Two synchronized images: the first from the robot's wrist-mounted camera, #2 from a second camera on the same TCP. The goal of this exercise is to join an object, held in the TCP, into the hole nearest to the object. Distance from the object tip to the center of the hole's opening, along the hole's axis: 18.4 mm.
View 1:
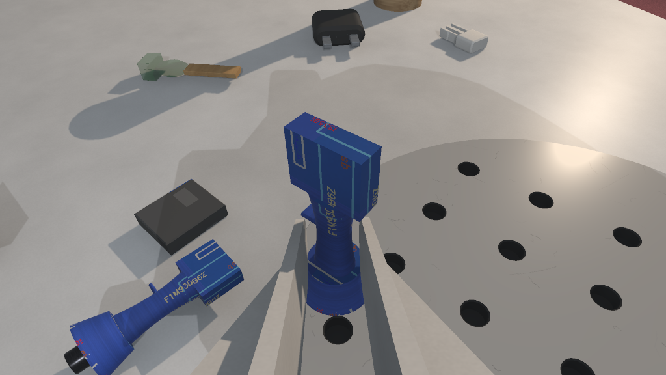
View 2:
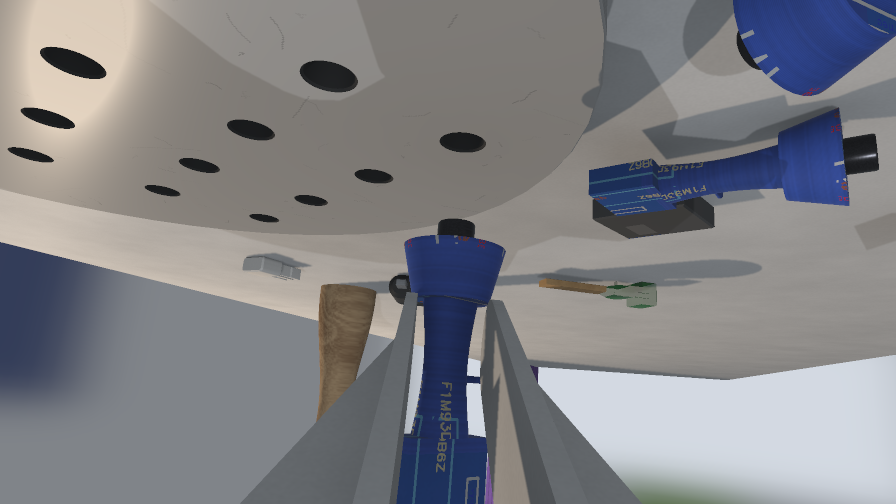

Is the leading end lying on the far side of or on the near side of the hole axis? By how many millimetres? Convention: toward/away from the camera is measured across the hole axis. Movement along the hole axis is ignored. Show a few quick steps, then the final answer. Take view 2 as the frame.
View 2: leading end at (456, 223), hole at (462, 142)
View 1: leading end at (335, 292), hole at (337, 329)
Let g be the gap along the axis, d the offset away from view 2's camera, and s the offset to the right in view 2
s ≈ 0.1 mm
In view 2 it looks 18.3 mm out along the axis: 0.91 g + 0.42 d = 18.3
In view 1 it looks 11.6 mm out along the axis: 0.44 g + 0.89 d - 0.05 s = 11.6
Solving: g = 18.3 mm, d = 4.0 mm
Answer: far side, 4.0 mm

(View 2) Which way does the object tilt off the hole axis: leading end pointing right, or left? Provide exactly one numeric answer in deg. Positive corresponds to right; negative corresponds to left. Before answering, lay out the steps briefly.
Leading end at (456, 223)
50 mm back along its center line: (438, 453)
If it were straight, that would be at (438, 453)
The difference has a component of 0.0 px right
At about 4.81 px/mm, that's 0.0 / 4.81 = 0.0 mm
Its back end leans asin(0.0 / 50) = 0° that way
Answer: 0
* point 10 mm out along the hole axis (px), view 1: (337, 315)
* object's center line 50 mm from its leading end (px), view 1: (332, 182)
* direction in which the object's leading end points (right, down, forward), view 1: [0.02, 0.72, 0.70]
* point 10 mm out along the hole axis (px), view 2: (459, 183)
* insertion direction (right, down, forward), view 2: [0.08, -0.97, 0.23]
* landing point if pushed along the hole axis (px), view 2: (462, 149)
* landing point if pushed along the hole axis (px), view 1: (336, 319)
